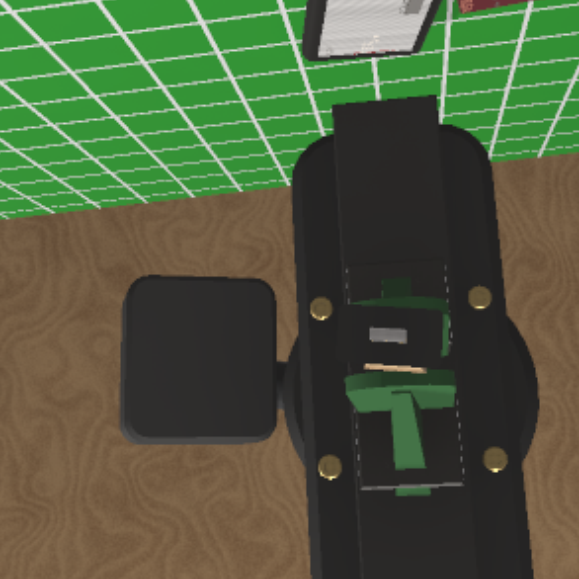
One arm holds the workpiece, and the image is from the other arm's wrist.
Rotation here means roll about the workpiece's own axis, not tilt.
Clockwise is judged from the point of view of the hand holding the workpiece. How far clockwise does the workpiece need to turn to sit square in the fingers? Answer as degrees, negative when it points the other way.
7
